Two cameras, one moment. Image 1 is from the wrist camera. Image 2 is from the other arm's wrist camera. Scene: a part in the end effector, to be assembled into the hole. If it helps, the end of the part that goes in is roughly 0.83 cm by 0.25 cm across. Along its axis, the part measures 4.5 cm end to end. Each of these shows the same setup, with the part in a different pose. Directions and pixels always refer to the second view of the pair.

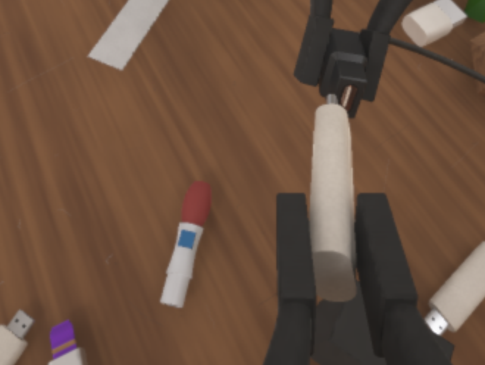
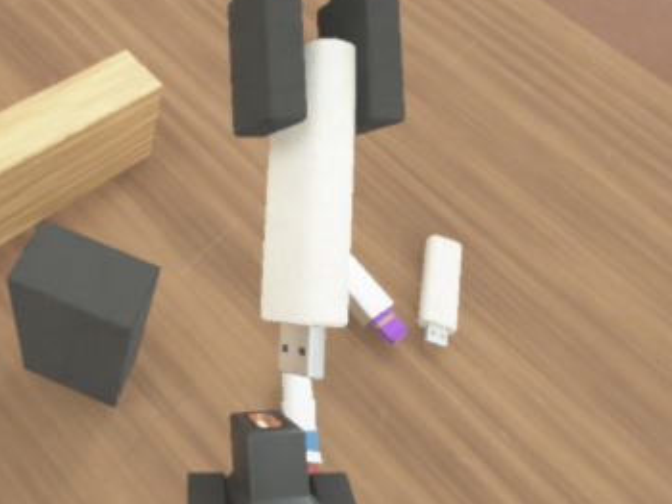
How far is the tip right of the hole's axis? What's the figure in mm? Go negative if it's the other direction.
5
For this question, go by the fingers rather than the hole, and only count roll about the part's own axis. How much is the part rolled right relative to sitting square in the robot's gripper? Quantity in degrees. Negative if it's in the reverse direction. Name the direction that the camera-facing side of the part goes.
12
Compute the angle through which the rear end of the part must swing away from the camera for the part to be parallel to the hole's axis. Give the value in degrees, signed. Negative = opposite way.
-2
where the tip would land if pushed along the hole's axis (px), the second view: (302, 419)
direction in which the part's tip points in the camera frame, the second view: [-0.07, 0.99, -0.13]
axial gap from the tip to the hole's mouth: 6 mm

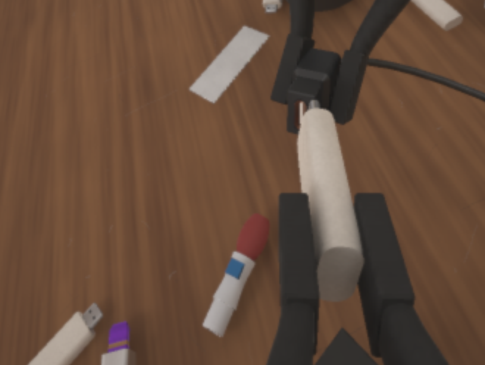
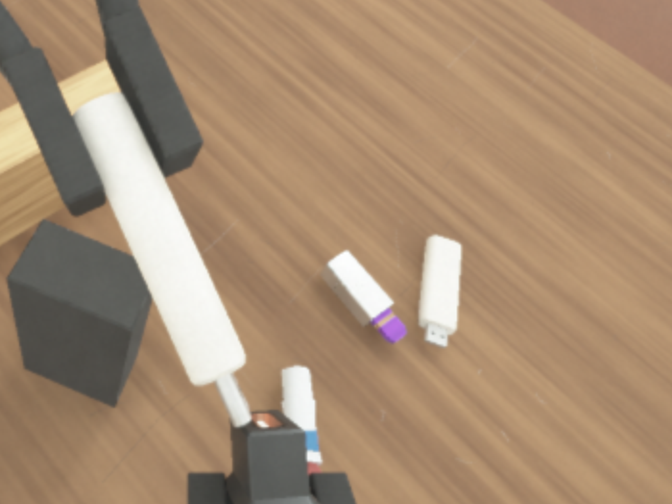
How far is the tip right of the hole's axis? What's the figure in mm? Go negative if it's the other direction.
-3
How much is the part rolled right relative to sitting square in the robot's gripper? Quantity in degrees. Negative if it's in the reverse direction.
-9
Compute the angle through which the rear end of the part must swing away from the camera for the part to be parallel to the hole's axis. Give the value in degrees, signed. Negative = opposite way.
4
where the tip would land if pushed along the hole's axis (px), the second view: (242, 425)
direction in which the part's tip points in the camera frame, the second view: [0.42, 0.90, -0.08]
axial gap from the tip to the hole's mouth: 1 mm

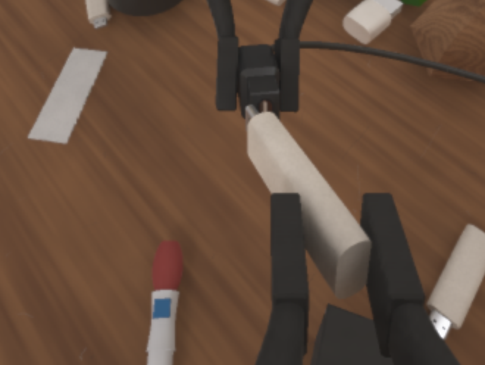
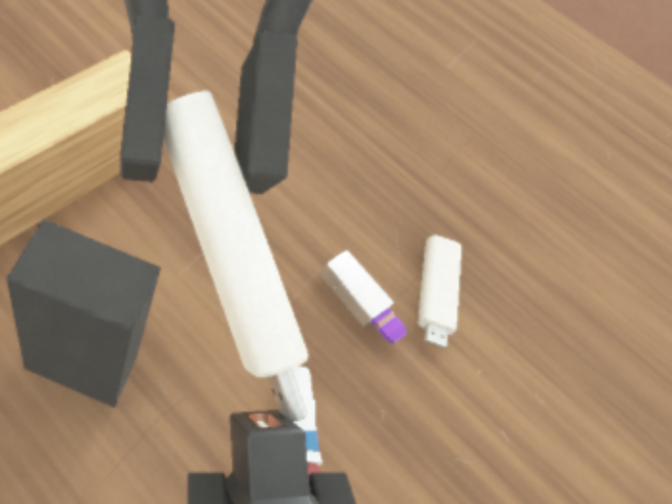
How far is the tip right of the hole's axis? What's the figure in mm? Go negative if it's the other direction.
4
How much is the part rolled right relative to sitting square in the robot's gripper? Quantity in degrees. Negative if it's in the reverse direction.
0
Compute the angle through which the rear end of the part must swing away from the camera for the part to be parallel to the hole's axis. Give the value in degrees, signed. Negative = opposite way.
3
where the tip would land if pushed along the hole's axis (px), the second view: (294, 417)
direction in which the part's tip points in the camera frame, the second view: [0.33, 0.94, -0.11]
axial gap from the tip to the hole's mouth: 0 mm

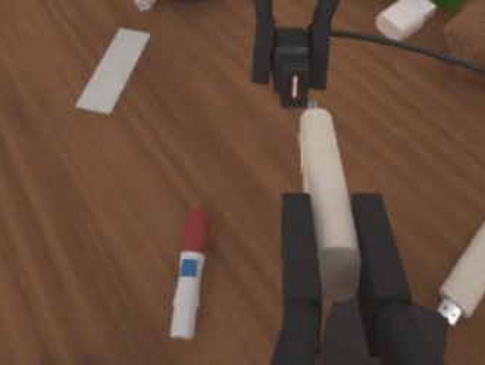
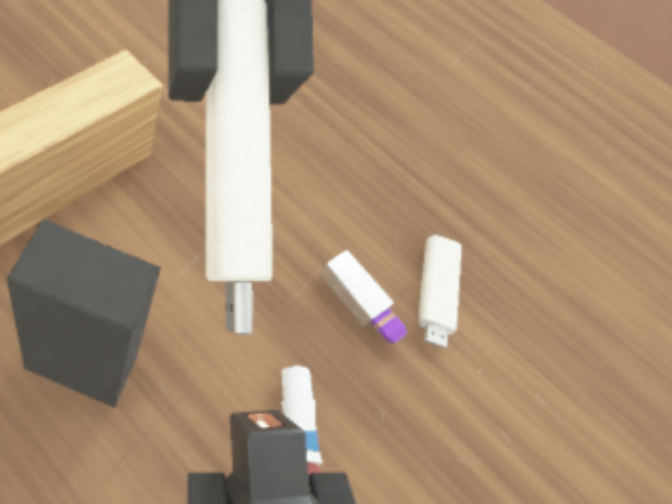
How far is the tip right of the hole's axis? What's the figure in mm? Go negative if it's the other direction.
-3
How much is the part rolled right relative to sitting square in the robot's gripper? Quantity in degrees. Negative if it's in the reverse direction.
0
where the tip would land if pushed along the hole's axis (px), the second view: (243, 422)
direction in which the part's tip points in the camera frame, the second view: [0.00, 0.99, -0.12]
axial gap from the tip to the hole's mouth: 12 mm

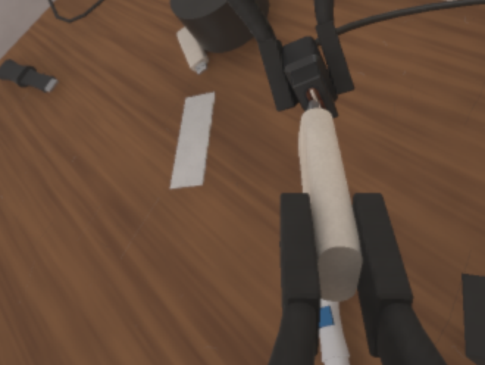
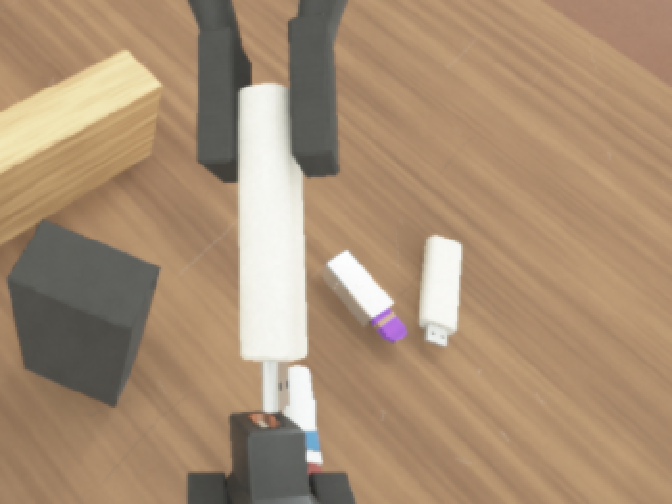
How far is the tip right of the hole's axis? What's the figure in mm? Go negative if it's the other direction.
2
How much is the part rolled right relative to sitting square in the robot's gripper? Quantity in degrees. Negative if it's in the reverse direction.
-5
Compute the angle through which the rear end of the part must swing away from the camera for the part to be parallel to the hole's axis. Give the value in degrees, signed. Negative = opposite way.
-3
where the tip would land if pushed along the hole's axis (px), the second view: (276, 416)
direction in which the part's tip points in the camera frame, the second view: [-0.01, 0.99, -0.17]
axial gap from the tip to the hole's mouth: 1 mm

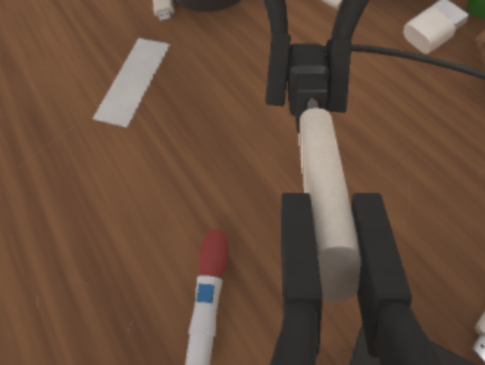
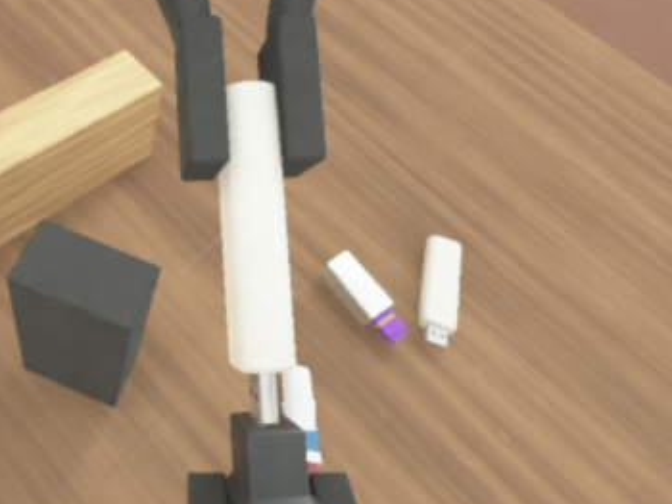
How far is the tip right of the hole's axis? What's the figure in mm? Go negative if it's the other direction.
0
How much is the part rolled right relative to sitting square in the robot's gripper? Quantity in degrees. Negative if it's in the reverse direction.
0
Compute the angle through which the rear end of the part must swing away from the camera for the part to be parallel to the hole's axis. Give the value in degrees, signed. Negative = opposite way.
0
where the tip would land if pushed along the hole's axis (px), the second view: (264, 420)
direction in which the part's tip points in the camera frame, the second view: [0.05, 0.99, -0.12]
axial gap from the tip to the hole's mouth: 0 mm
